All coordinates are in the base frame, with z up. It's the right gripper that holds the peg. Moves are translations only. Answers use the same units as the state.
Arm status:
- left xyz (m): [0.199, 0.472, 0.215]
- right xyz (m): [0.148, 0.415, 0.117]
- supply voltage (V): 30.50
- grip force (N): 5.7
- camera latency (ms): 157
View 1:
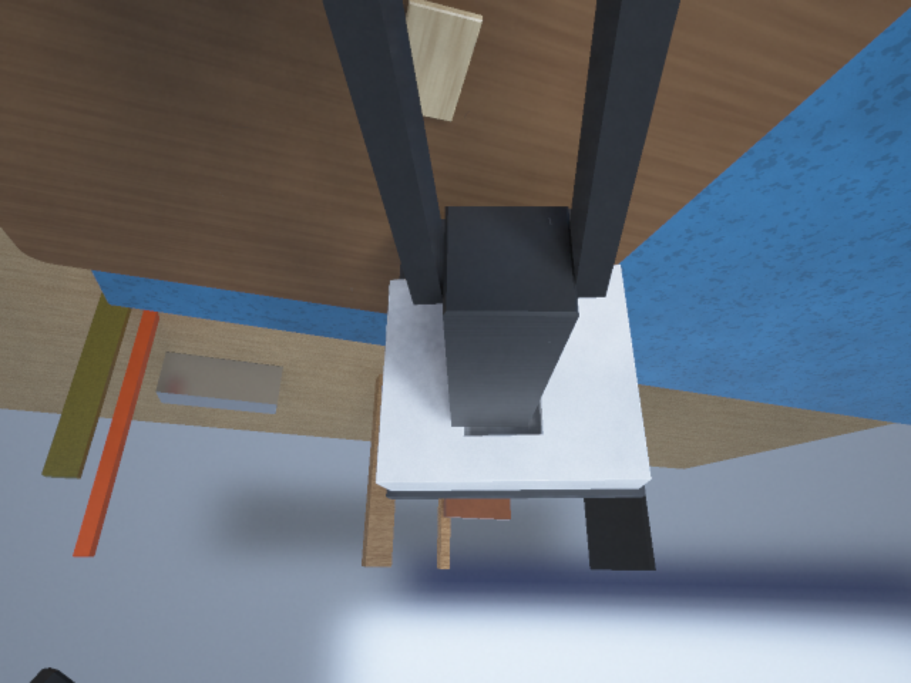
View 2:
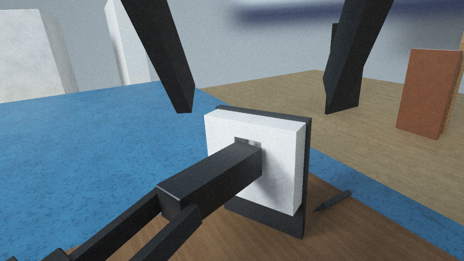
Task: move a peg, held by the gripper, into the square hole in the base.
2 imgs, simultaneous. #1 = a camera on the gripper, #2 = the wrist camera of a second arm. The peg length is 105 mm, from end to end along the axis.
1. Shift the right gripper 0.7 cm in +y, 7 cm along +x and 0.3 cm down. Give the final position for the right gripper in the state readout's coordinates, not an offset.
[0.218, 0.422, 0.114]
